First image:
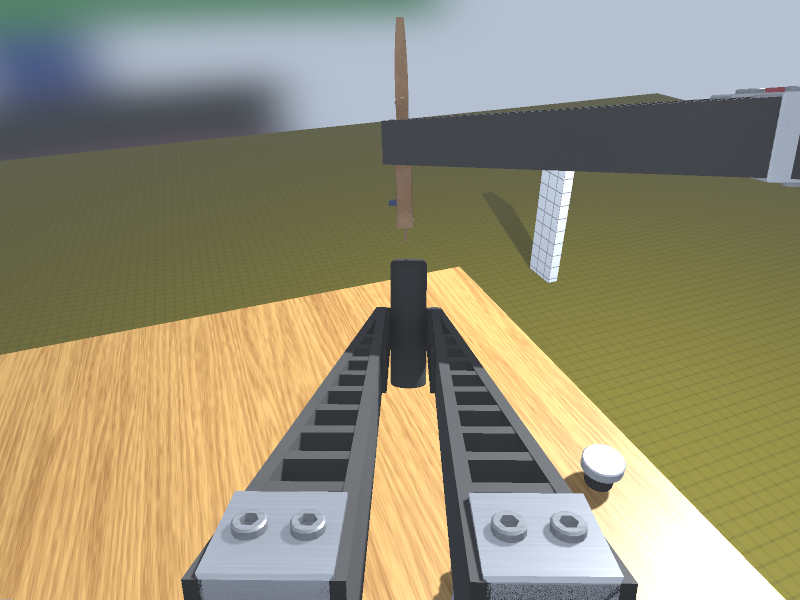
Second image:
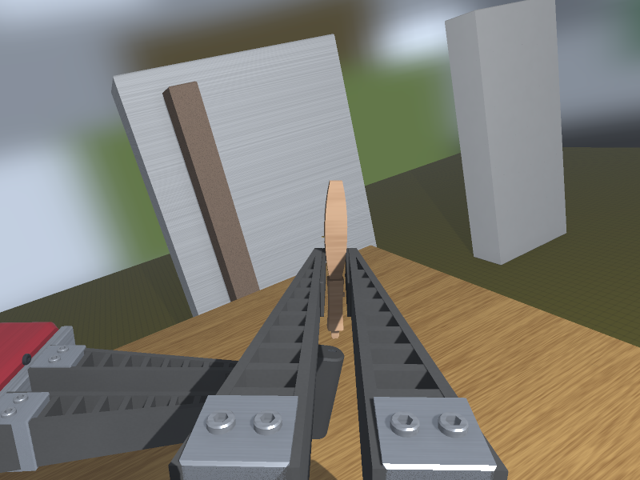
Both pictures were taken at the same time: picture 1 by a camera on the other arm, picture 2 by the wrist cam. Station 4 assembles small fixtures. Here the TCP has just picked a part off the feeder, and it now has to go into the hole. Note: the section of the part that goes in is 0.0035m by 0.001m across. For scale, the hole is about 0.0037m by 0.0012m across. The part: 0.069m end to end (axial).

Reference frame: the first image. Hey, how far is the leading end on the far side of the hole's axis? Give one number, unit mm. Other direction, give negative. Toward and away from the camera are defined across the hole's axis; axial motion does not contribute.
0.0

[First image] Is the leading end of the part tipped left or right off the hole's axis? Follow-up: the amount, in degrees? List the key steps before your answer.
Leading end at (405, 240)
50 mm back along its center line: (401, 85)
If it were straight, that would be at (405, 89)
The difference has a component of 4.0 px left
At about 3.08 px/mm, that's 4.0 / 3.08 = 1.3 mm
Its back end leans asin(1.3 / 50) = 1° that way, so its leading end points right
Answer: right, 1°

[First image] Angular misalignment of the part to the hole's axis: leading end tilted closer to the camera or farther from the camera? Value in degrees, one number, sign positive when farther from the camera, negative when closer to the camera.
11

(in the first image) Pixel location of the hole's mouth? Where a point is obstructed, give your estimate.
(405, 259)

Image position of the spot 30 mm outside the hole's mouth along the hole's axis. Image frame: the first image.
(405, 171)

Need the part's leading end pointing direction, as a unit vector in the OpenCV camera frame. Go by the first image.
[0.03, 0.94, 0.33]

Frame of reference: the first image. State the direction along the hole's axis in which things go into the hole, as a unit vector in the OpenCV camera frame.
[0.00, 0.99, 0.15]

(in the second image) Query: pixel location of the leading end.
(335, 338)

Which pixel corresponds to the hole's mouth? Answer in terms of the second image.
(332, 350)

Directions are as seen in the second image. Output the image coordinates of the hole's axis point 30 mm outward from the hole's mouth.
(345, 289)

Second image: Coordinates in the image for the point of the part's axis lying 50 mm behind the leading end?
(335, 227)

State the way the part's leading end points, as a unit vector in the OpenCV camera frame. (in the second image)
[0.01, 0.96, 0.28]

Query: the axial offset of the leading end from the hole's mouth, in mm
6.4 mm

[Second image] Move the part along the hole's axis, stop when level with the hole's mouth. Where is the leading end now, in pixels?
(332, 350)

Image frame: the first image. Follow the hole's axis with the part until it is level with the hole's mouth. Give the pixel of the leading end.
(405, 259)
